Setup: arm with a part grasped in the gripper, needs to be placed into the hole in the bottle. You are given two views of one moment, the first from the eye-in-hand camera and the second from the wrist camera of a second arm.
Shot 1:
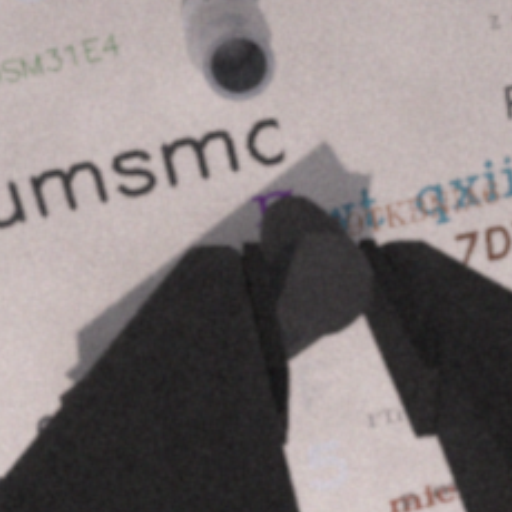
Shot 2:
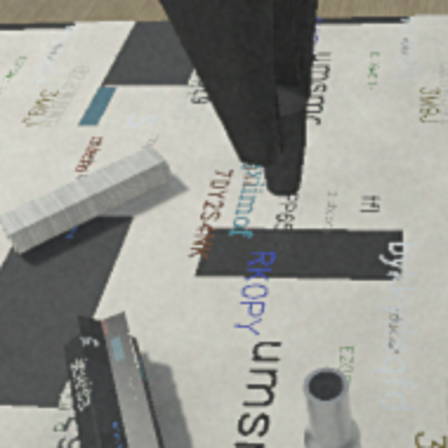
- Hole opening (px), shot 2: (326, 385)
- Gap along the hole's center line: 86 mm
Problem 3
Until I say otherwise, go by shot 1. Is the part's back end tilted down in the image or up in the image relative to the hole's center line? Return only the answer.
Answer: Up
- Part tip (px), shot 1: (292, 226)
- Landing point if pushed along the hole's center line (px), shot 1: (241, 87)
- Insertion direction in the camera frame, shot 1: [-0.02, -0.37, 0.93]
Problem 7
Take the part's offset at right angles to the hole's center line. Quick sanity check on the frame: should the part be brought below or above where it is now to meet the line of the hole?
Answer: Above
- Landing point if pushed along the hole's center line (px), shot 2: (312, 384)
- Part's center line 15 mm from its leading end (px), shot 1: (307, 259)
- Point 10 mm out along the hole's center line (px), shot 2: (323, 368)
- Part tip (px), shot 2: (283, 185)
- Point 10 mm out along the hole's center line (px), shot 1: (242, 74)
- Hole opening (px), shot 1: (239, 65)
